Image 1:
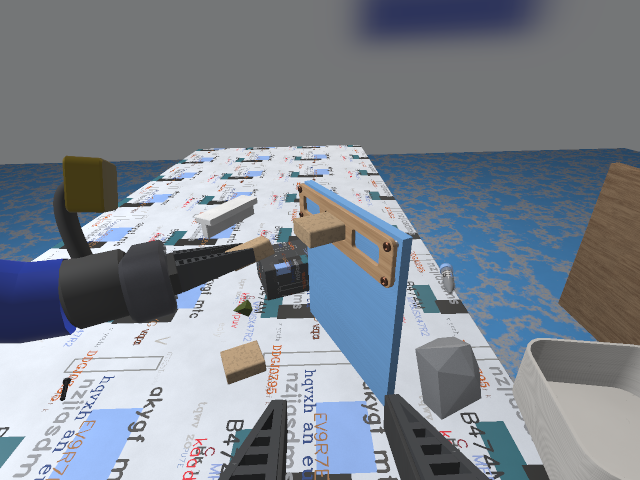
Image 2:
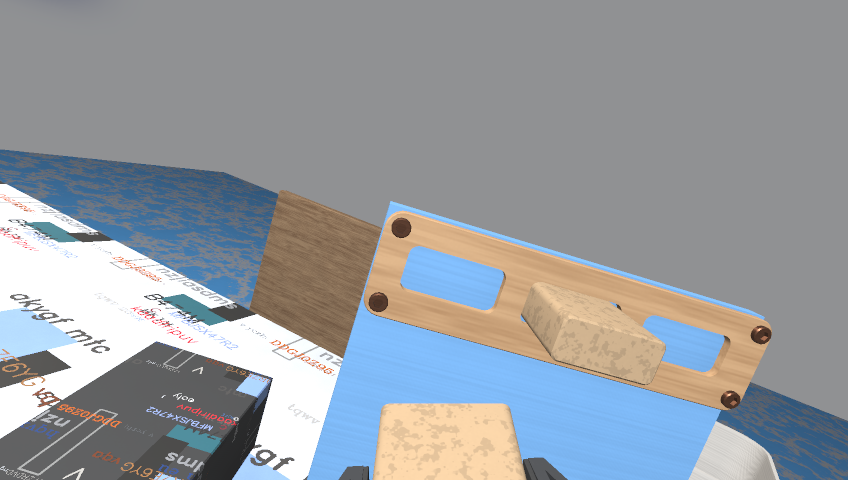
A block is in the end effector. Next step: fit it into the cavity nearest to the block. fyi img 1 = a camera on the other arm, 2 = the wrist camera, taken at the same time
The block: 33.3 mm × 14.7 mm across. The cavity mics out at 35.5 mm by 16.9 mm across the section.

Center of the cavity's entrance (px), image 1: [311, 208]
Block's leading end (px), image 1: [268, 244]
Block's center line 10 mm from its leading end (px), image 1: [258, 248]
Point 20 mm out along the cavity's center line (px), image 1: [292, 212]
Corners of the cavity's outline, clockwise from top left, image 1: [303, 194], [319, 206], [320, 223], [303, 210]
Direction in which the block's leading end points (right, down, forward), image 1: [0.87, -0.40, 0.30]
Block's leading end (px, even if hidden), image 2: [445, 423]
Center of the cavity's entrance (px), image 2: [453, 280]
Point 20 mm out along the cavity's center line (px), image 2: [461, 299]
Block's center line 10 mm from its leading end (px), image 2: [446, 454]
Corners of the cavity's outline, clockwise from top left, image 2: [412, 243], [508, 272], [493, 315], [397, 289]
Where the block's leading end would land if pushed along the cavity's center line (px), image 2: [432, 348]
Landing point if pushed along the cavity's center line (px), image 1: [312, 233]

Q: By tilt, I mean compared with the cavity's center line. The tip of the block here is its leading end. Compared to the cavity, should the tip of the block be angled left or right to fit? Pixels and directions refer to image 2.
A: Left.

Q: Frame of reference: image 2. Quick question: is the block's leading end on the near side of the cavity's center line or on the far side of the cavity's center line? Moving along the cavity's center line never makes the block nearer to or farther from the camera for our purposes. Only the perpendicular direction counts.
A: Far side

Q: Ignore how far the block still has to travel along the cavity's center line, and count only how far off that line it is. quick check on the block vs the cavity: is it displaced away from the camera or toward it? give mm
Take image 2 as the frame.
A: away from the camera, 22.6 mm

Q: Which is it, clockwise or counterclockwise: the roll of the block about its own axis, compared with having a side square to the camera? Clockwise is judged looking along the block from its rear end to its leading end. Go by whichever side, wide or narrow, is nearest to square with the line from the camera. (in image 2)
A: Clockwise

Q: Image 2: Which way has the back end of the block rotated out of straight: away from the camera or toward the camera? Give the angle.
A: Away from the camera, 10°

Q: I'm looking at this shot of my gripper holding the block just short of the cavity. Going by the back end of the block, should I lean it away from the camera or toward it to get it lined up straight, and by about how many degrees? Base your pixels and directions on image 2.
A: Toward the camera, 10°

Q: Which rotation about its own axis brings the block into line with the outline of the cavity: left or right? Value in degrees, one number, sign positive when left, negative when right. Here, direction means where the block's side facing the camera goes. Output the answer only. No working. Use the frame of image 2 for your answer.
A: -18

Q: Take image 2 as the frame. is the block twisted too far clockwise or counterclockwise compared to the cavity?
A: counterclockwise

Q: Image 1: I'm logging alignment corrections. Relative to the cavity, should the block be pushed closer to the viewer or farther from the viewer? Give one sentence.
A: It should be pushed closer to the viewer.

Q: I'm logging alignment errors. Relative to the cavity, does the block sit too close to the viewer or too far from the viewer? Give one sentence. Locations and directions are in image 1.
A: It sits too far from the viewer.
